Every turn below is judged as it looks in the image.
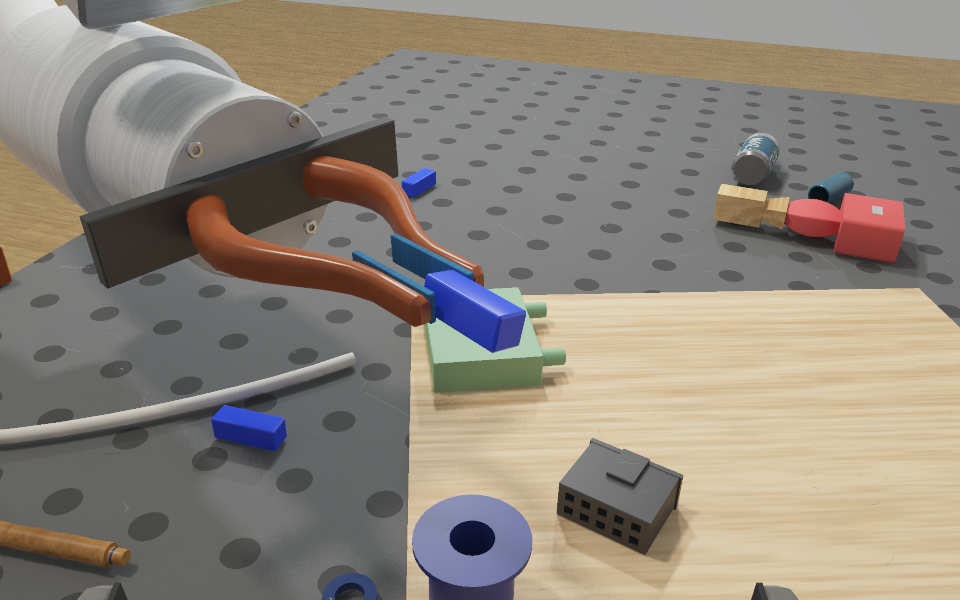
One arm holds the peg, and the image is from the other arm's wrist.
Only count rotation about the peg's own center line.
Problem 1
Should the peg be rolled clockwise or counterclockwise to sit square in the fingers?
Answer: counterclockwise
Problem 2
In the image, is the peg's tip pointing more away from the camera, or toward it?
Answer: toward
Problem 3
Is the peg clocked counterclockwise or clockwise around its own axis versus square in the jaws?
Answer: clockwise
